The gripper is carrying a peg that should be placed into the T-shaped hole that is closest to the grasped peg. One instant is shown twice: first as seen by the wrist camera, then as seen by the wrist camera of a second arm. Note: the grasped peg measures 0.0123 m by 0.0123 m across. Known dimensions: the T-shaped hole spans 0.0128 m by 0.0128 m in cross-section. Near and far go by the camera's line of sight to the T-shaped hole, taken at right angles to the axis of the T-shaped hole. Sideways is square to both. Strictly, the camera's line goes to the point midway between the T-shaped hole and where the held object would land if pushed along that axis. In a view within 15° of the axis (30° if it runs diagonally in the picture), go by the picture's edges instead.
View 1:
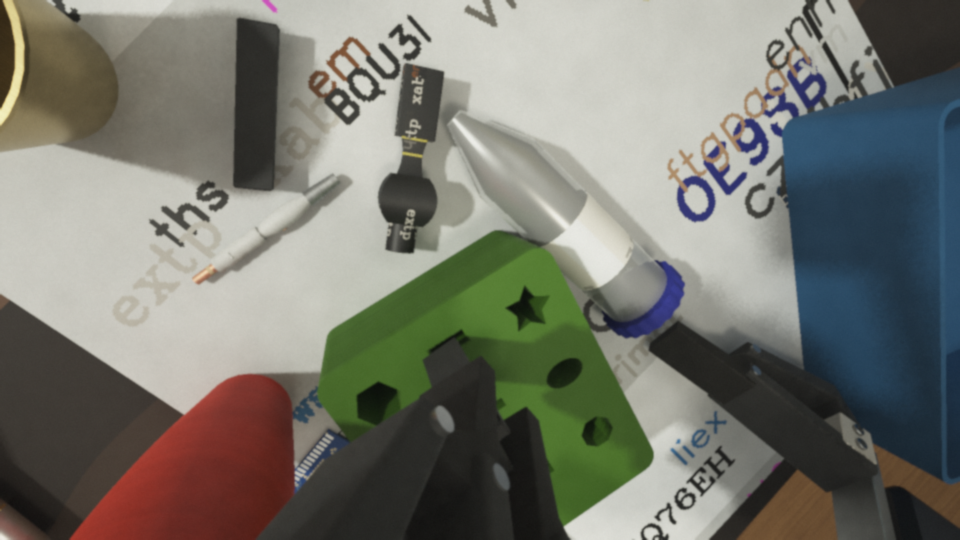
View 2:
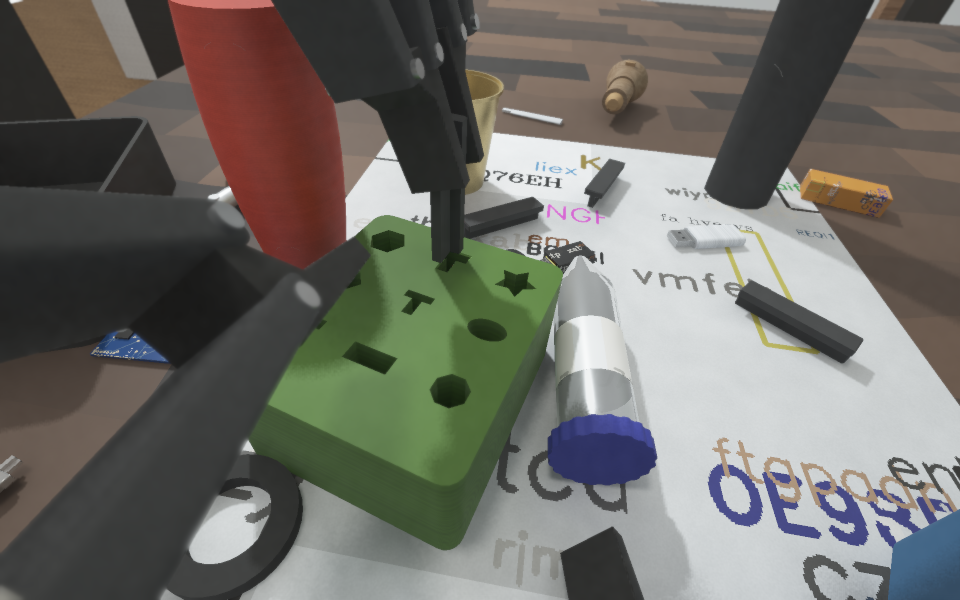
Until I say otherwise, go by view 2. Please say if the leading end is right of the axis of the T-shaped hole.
No
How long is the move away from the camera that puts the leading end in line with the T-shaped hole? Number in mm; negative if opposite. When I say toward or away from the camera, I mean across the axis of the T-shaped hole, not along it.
-2
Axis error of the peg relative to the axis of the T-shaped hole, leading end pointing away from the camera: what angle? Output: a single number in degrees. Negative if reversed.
0
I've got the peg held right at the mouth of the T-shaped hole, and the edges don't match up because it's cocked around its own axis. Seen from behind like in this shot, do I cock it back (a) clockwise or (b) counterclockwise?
a
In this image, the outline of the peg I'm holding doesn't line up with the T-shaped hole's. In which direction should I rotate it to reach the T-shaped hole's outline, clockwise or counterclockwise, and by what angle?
Clockwise, 3°.
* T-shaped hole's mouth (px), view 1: (455, 355)
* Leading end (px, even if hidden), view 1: (448, 362)
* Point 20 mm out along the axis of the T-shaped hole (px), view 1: (468, 381)
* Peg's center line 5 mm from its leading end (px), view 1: (451, 368)
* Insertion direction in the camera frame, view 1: [-0.24, -0.20, 0.95]
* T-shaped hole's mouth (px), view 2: (449, 260)
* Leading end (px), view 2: (443, 254)
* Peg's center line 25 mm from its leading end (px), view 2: (442, 199)
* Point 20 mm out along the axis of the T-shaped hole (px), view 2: (449, 218)
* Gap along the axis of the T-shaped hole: 2 mm
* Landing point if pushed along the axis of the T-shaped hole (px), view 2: (443, 258)
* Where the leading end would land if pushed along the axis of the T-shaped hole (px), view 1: (447, 359)
